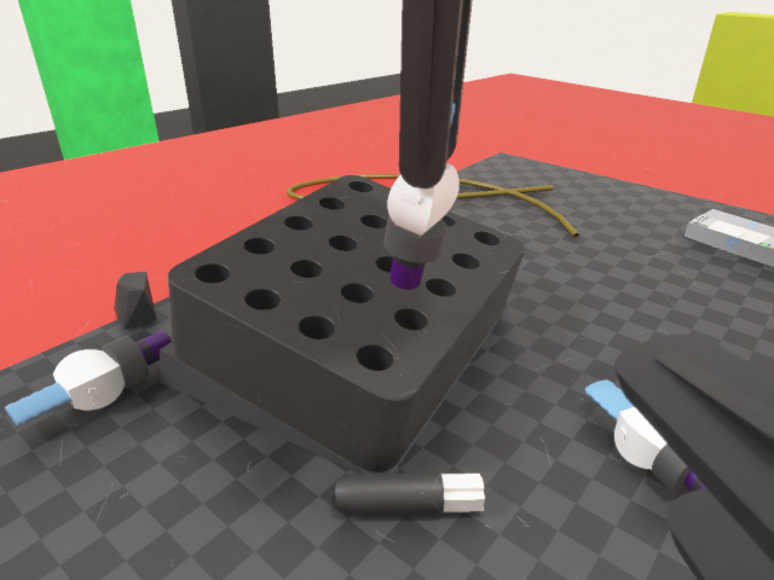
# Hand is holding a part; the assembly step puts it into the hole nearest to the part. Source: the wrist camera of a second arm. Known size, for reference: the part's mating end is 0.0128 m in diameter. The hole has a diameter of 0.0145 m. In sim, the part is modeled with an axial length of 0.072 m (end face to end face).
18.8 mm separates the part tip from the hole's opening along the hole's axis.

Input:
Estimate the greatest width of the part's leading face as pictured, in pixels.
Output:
30
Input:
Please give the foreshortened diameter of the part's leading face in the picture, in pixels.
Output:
17
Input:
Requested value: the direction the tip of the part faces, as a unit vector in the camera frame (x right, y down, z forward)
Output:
[-0.17, 0.80, 0.58]
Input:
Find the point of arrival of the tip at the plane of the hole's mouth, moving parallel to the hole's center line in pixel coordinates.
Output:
[396, 316]
